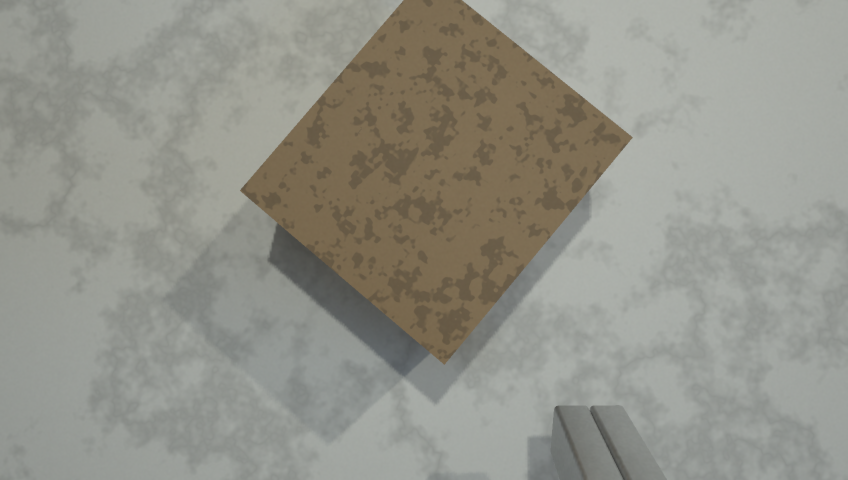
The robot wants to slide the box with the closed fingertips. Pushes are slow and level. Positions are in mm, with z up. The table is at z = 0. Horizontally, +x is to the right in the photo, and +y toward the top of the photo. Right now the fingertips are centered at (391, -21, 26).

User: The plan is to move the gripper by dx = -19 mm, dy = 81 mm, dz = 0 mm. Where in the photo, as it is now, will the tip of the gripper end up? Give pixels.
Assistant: (502, 93)

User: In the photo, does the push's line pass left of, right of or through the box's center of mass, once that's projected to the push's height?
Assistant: Right of it

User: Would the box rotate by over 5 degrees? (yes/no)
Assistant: yes

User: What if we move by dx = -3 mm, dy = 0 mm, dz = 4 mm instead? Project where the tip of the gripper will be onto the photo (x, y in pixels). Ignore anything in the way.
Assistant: (576, 434)

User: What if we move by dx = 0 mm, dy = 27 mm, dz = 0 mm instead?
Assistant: (583, 315)
